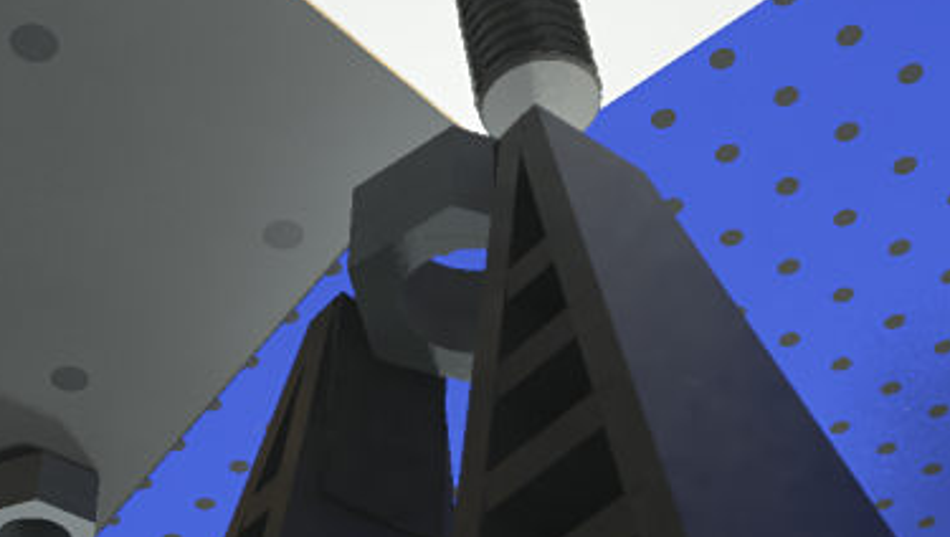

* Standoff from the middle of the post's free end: 8.9 mm
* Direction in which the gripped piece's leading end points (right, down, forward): [0.00, -0.72, 0.69]
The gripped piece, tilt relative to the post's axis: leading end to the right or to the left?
Right
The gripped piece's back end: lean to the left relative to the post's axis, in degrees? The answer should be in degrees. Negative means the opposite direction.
+7
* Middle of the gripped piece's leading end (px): (474, 219)
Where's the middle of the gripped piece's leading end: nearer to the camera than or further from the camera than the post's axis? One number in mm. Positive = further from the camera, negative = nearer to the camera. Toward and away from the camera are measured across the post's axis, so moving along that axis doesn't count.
+1.3
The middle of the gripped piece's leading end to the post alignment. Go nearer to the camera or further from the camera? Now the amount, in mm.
Nearer, 1.3 mm
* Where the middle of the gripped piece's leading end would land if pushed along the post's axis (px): (458, 136)
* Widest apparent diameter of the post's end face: 126 px
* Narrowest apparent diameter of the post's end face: 92 px
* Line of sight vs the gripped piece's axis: 43°
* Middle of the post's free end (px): (540, 106)
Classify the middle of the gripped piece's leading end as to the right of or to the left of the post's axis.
Left
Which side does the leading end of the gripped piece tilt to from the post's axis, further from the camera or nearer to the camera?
Further
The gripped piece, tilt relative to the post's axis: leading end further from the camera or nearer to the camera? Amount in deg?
Further, 5°
